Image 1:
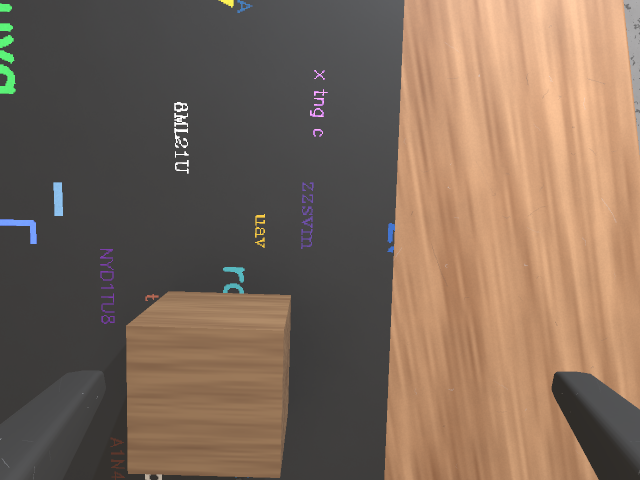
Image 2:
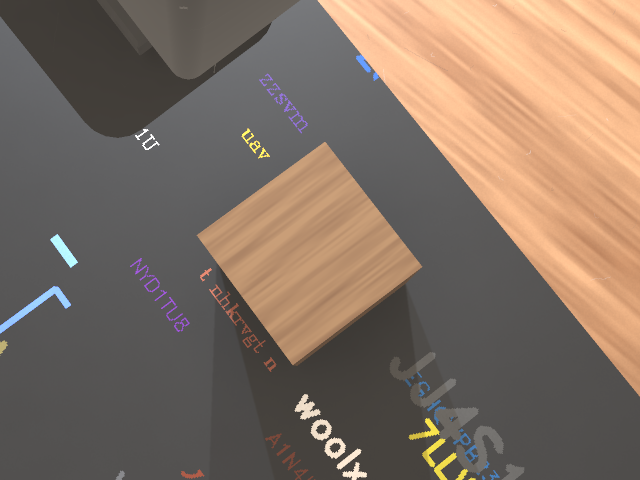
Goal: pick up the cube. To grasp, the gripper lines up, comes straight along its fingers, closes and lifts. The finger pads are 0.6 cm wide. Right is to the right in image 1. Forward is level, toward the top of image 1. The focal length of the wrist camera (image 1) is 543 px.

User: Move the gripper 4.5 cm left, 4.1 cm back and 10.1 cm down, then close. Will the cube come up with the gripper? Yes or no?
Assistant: Yes
